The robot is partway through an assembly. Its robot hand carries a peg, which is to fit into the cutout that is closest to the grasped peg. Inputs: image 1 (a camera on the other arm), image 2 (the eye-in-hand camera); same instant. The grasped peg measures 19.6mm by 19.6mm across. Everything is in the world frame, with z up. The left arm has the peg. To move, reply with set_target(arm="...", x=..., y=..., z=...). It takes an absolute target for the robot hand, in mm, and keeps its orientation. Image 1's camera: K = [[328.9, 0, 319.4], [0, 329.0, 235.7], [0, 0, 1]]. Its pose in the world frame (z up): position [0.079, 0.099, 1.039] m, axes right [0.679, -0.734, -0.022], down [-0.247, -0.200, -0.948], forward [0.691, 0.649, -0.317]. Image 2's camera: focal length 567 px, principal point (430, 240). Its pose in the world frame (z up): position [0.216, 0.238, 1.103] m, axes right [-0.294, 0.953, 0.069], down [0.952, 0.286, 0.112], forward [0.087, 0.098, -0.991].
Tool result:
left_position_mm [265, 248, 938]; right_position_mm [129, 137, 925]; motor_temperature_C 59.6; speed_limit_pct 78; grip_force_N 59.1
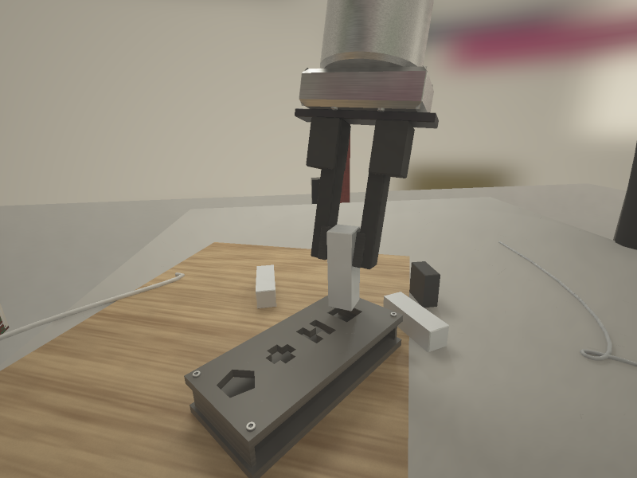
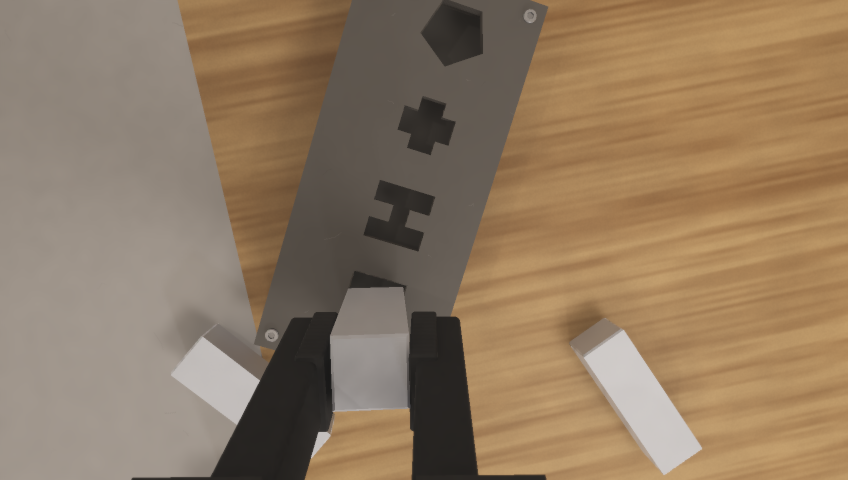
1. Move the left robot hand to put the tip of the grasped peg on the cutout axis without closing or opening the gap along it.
set_target(arm="left", x=263, y=246, z=938)
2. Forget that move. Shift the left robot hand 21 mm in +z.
set_target(arm="left", x=265, y=248, z=959)
